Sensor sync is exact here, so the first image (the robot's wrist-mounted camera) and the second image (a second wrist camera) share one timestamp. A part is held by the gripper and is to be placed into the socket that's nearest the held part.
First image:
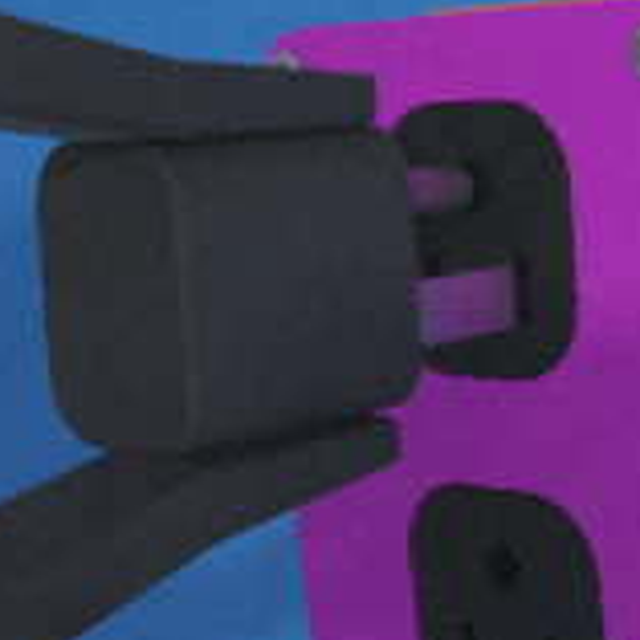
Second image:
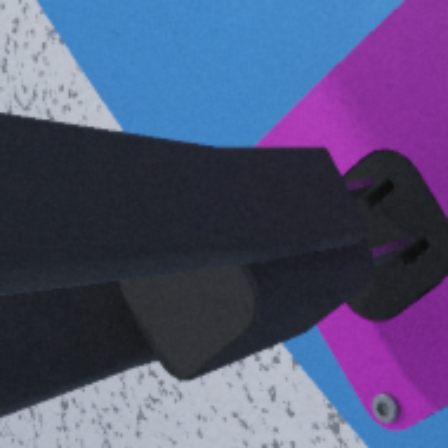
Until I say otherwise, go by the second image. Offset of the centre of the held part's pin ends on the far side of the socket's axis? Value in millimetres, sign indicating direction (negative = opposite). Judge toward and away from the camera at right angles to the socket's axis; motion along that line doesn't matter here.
0.5

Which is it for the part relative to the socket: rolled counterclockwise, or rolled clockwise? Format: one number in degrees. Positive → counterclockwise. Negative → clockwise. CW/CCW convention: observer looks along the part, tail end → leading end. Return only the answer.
-1

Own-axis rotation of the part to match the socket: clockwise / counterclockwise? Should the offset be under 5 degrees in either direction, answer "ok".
ok
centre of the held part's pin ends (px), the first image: (462, 244)
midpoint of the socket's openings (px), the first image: (472, 240)
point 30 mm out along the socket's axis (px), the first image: (269, 274)
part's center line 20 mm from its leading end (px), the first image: (324, 266)
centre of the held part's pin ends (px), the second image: (364, 233)
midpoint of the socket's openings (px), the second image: (378, 237)
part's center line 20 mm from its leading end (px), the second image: (294, 255)
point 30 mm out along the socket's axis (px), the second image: (268, 264)
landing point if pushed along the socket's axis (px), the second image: (374, 230)
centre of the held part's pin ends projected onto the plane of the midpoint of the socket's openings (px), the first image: (482, 240)
